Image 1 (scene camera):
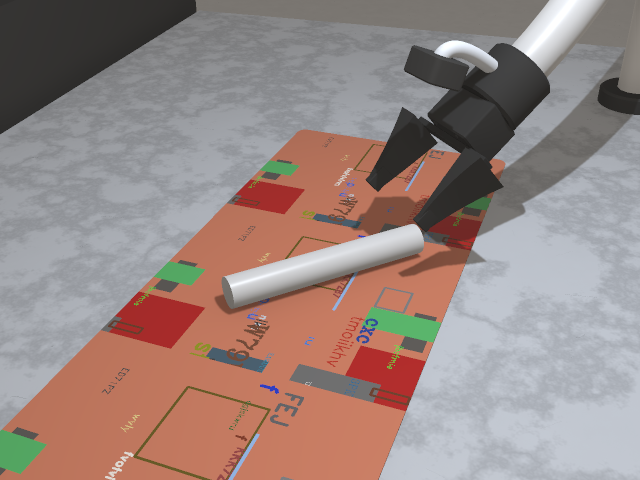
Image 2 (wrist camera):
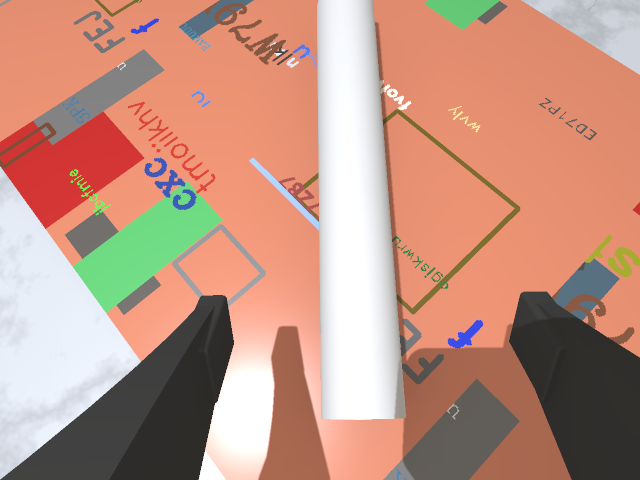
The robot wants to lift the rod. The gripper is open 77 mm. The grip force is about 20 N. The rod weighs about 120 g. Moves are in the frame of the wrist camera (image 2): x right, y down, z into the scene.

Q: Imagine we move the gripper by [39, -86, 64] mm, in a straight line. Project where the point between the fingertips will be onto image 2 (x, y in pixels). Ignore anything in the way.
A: [444, 87]

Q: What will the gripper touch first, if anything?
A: The rod

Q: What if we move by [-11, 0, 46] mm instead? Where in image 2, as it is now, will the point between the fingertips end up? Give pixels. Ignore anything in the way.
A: [327, 296]
